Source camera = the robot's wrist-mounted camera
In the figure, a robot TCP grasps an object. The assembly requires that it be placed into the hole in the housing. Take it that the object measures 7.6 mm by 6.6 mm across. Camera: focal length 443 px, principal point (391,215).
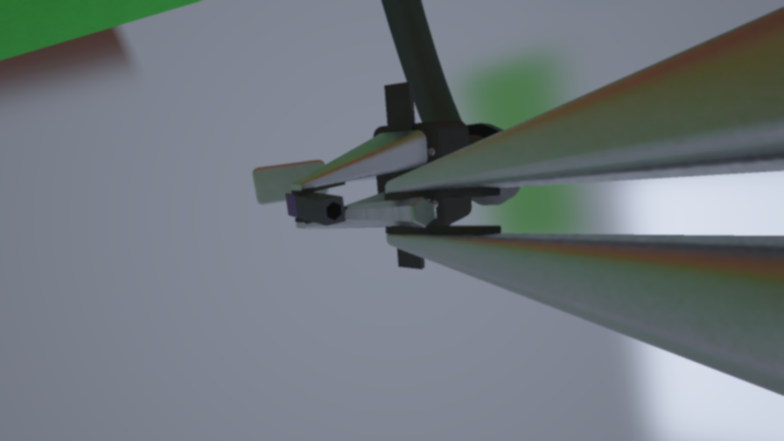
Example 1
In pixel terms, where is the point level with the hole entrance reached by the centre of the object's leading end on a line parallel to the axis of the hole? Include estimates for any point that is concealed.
(334,210)
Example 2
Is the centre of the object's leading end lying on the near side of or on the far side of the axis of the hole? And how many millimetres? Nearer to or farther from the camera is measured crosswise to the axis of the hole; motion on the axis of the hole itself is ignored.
0.0 mm
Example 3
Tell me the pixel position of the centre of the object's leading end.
(353,214)
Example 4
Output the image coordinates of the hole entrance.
(334,210)
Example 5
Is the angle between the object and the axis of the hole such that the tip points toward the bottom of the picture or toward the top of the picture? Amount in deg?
3° down
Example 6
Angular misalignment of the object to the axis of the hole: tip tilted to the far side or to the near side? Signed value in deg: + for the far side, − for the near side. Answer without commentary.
19
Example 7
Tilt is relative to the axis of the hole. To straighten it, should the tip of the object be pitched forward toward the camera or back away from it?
The tip should be pitched forward toward the camera.
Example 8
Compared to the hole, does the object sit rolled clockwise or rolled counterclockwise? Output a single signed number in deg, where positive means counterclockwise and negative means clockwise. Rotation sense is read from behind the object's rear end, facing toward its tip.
-4
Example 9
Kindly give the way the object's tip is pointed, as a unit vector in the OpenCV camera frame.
[-0.32, 0.00, 0.95]
